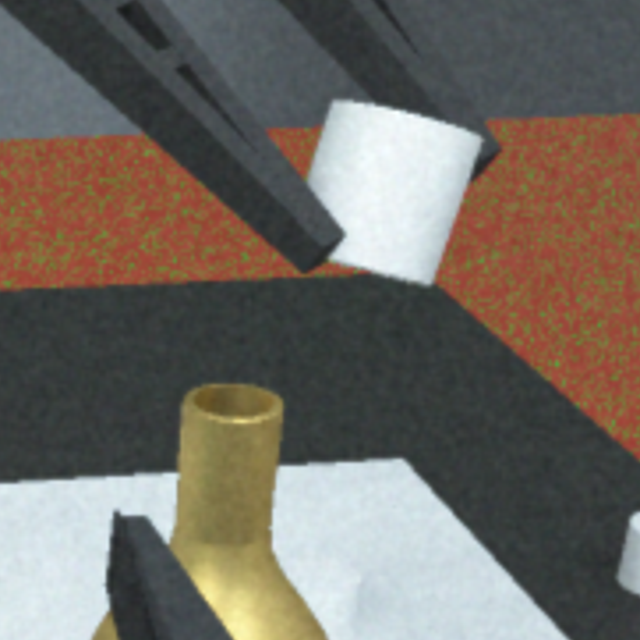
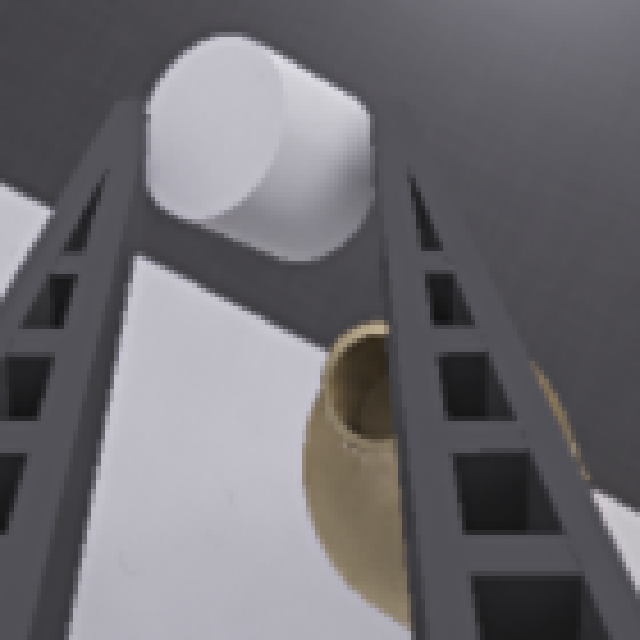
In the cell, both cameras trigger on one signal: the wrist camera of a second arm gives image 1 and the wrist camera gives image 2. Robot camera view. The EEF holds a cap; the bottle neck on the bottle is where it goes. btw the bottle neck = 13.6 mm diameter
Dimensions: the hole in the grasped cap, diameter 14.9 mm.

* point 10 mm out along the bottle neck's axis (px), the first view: (239, 331)
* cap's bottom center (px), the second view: (310, 173)
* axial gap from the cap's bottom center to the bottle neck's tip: 22 mm
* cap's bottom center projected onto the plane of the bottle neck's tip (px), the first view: (336, 435)
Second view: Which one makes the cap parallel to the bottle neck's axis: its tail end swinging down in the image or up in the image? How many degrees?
up, 2°
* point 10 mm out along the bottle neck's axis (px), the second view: (360, 363)
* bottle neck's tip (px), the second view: (377, 385)
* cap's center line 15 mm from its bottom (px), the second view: (228, 133)
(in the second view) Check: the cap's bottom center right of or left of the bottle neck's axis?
left
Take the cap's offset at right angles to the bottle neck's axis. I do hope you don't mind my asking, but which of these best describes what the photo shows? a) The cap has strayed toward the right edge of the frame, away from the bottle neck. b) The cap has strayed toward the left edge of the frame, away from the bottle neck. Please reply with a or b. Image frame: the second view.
b
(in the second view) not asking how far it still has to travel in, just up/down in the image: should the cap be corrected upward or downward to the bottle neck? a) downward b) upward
a
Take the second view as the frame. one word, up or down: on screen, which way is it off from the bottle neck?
up
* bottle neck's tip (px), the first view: (233, 401)
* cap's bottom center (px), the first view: (356, 267)
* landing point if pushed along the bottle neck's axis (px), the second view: (351, 239)
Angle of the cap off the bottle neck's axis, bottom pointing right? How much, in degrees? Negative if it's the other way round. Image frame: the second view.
21
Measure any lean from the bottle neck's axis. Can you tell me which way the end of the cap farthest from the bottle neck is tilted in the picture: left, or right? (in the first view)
Right
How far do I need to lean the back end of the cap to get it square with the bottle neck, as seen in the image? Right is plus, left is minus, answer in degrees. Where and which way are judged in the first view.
-12°
